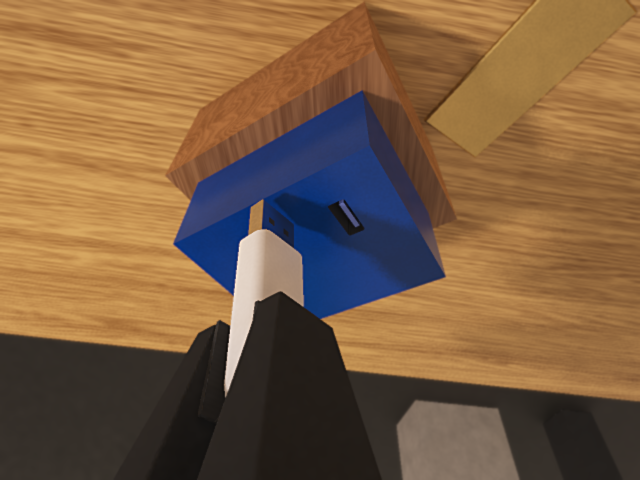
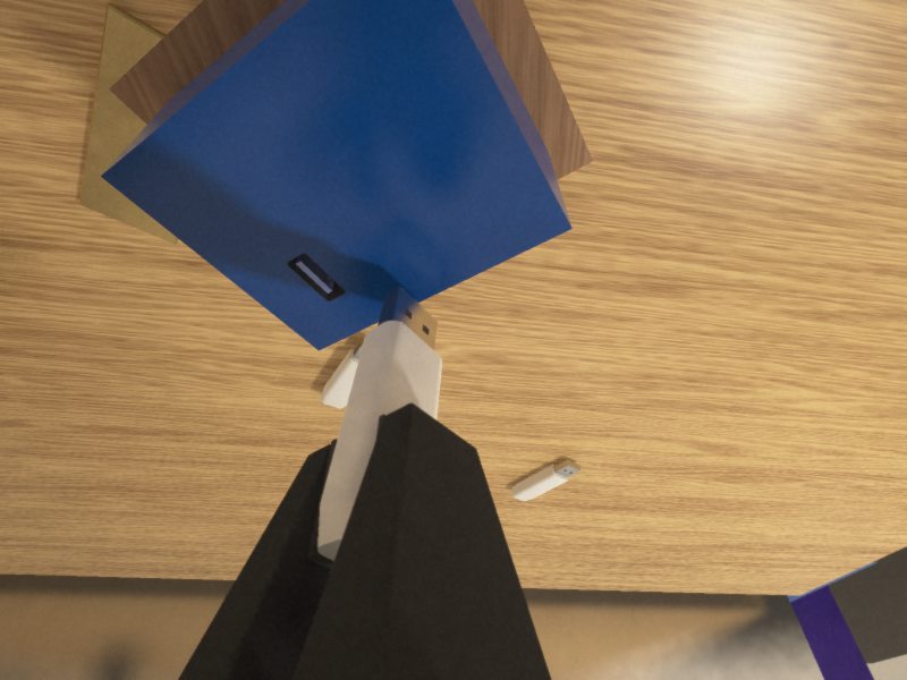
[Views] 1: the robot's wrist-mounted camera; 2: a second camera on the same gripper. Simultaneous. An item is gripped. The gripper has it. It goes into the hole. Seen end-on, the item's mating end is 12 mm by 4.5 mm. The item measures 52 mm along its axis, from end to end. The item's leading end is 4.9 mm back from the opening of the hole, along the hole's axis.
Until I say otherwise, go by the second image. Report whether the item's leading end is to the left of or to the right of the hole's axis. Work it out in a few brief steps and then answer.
Tip at (412, 308), hole at (317, 278)
Gap along the axis ≈ 4.9 mm
Pushed straight in, it lands at (412, 293)
Its miss has a component of 96.8 px right
Scale that way ≈ 4.79 px/mm
Offset = 96.8 / 4.79 = 20.2 mm
Answer: Right
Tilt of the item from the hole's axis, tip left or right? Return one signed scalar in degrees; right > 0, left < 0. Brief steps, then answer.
Tip at (412, 308)
20 mm back along its center line: (399, 379)
If it were straight, that would be at (408, 384)
The difference has a component of 9.8 px left
At about 5.5 px/mm, that's 9.8 / 5.5 = 1.8 mm
Its rear end leans asin(1.8 / 20) = 5° that way, so its tip points right
Answer: 5
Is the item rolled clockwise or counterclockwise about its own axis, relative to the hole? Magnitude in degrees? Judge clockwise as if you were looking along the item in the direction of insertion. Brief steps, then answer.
Across its tip, its midline runs from (392, 290) to (430, 325)
Matched to the hole, that would run from (395, 288) to (427, 327)
So it's rolled about 7° counterclockwise
Answer: Counterclockwise, 7 degrees
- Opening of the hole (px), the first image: (346, 218)
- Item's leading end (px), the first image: (272, 215)
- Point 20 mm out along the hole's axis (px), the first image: (349, 271)
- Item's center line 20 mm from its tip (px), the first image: (270, 276)
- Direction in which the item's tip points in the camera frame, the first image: [-0.05, -0.73, 0.68]
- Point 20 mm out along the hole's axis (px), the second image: (298, 349)
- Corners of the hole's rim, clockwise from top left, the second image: (285, 263), (304, 252), (346, 292), (328, 302)
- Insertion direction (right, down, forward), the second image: [-0.02, -0.73, 0.68]
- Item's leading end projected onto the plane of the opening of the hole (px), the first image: (274, 204)
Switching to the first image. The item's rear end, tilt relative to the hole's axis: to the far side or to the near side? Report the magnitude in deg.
Far side, 3 degrees
